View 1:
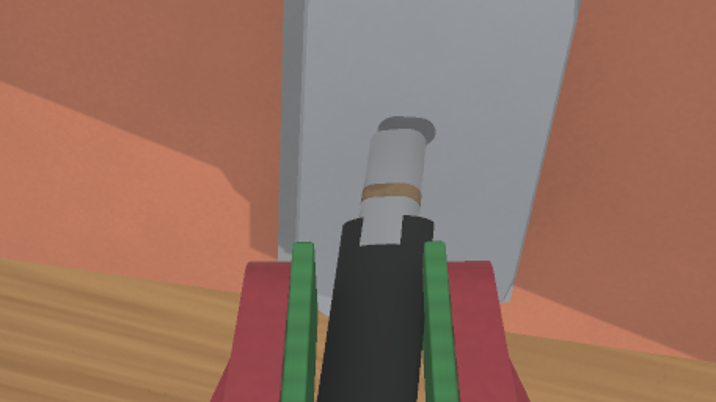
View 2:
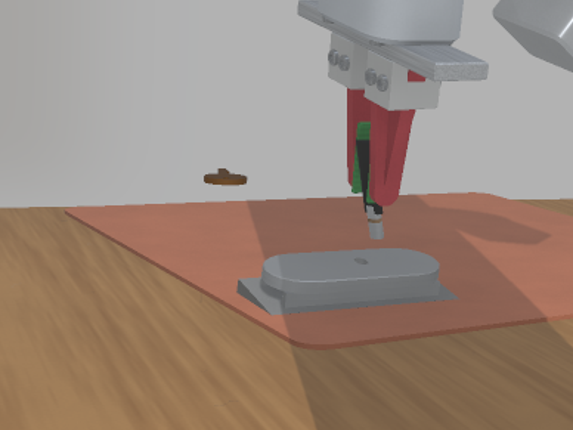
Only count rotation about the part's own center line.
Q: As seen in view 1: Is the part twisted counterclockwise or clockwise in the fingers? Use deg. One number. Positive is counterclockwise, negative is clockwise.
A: 16
